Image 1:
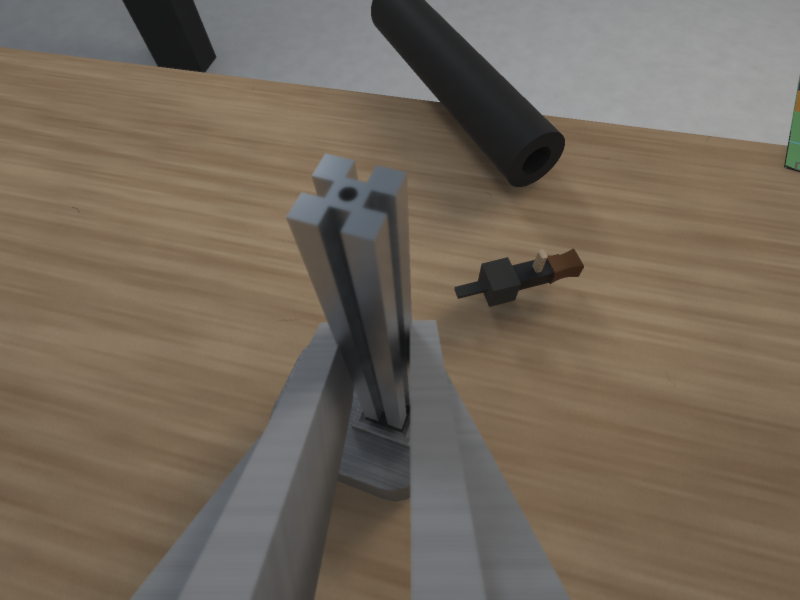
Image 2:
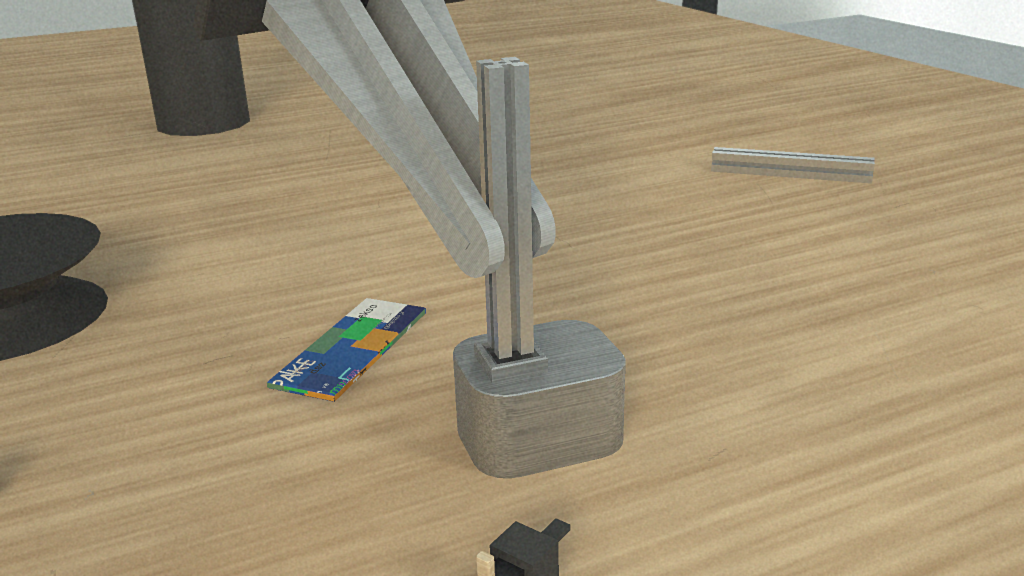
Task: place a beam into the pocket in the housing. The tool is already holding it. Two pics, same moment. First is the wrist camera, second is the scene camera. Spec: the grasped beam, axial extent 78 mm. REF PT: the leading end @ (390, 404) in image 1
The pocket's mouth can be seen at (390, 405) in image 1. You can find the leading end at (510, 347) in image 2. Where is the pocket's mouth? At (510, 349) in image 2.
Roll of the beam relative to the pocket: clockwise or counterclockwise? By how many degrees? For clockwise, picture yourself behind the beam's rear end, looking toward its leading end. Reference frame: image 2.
0°
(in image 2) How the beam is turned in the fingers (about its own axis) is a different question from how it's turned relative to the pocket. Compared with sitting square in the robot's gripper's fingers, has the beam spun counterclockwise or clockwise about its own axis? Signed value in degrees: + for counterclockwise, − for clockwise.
-20
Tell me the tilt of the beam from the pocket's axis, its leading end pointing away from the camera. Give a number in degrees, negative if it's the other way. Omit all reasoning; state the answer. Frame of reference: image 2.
0
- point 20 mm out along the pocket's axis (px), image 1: (385, 379)
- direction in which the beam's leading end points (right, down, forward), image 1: [0.04, 0.50, 0.87]
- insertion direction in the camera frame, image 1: [0.04, 0.50, 0.87]
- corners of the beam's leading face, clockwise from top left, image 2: (487, 342), (521, 336), (534, 352), (499, 359)
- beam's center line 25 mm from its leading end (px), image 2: (508, 264)
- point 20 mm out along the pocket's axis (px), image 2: (508, 283)
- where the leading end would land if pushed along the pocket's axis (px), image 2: (510, 349)
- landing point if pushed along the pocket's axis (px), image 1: (390, 405)
